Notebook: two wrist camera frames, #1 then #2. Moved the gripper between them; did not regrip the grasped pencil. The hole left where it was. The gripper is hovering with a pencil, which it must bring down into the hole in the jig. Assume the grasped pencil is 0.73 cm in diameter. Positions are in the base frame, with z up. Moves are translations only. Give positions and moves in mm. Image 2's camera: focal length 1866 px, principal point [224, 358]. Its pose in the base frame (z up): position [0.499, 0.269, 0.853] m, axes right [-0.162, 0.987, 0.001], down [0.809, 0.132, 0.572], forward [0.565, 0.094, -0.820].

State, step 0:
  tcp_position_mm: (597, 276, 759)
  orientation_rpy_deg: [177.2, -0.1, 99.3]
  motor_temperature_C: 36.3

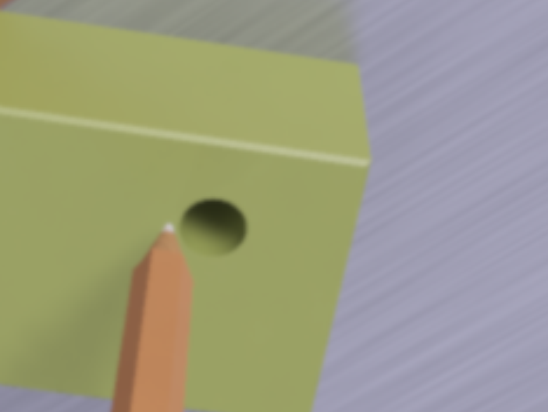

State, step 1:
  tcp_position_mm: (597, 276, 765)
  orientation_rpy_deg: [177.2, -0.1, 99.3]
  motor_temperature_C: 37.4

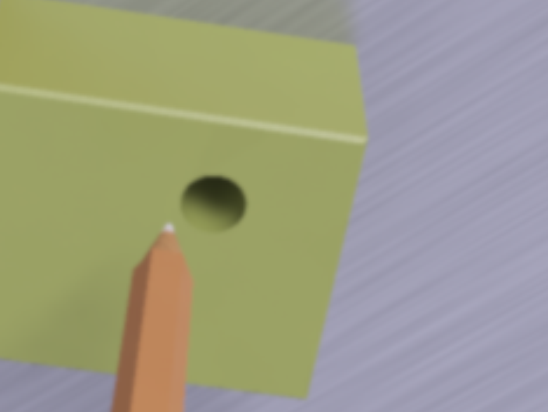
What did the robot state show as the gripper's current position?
(597, 276, 765)

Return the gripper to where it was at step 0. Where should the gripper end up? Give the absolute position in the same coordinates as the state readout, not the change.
(597, 276, 759)

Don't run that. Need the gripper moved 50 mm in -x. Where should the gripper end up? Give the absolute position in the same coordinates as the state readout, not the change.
(547, 276, 765)
